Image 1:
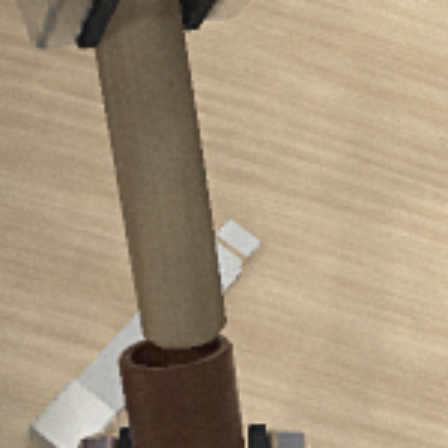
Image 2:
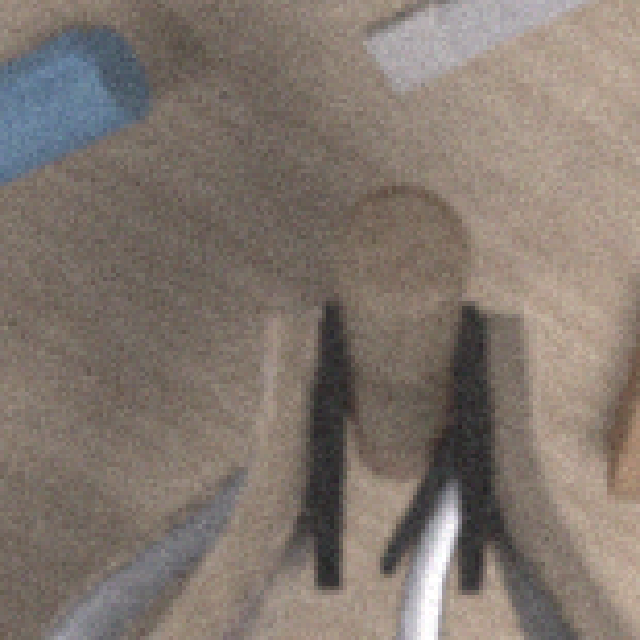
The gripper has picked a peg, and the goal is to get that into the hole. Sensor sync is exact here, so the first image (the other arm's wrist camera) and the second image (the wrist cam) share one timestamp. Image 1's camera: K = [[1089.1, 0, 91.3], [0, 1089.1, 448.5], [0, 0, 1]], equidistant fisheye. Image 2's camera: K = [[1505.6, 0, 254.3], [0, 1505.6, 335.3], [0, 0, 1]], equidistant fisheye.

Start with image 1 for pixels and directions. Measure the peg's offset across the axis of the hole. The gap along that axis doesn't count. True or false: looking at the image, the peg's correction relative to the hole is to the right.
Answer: False
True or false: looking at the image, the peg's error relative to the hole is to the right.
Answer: True
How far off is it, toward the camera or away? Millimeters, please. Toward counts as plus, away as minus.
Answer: +3.5 mm
